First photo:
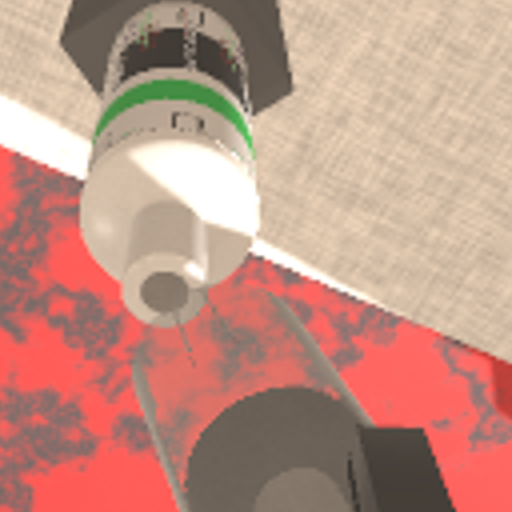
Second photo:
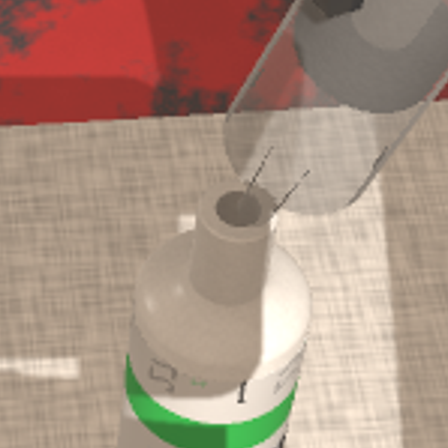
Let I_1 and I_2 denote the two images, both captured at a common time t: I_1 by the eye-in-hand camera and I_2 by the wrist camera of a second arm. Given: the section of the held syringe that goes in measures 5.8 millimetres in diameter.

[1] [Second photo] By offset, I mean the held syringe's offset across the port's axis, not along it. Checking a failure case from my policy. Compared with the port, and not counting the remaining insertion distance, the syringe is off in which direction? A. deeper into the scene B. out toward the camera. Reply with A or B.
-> B
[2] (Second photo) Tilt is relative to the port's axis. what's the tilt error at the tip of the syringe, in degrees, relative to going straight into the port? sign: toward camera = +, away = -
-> -5.2°
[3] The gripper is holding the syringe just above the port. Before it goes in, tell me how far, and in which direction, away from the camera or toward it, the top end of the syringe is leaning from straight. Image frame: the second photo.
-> 5.2 degrees, toward the camera
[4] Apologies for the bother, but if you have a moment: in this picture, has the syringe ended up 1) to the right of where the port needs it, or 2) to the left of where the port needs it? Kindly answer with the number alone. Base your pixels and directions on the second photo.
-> 1
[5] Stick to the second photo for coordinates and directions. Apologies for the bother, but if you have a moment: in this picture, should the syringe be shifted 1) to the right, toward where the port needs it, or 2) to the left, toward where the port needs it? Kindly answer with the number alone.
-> 2
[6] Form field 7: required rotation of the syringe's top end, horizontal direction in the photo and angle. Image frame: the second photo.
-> Left, 14.0°
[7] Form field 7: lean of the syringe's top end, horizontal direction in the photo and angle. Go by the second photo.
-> Right, 14.0°
